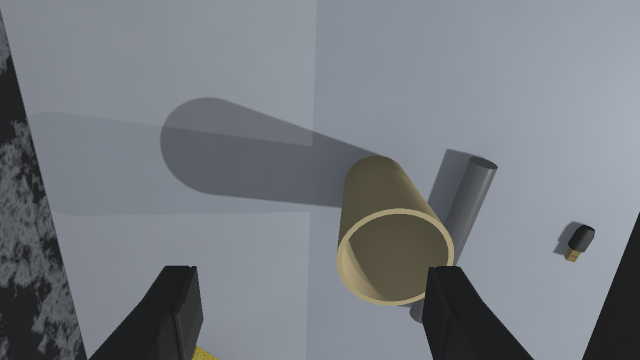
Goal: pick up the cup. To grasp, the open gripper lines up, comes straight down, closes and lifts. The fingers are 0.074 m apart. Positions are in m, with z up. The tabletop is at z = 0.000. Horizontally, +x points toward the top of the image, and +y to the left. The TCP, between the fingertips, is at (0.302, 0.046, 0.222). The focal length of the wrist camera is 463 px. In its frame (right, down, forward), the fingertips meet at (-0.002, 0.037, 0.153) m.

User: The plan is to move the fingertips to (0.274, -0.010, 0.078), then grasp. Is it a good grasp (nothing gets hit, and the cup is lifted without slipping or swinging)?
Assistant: No

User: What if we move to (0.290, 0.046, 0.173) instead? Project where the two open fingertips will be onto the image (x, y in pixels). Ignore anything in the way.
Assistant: (228, 239) and (398, 240)

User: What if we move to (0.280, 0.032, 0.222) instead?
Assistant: (249, 342) and (459, 342)

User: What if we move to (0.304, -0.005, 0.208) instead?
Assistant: (353, 263) and (560, 263)

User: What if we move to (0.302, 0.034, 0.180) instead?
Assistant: (251, 226) and (431, 227)
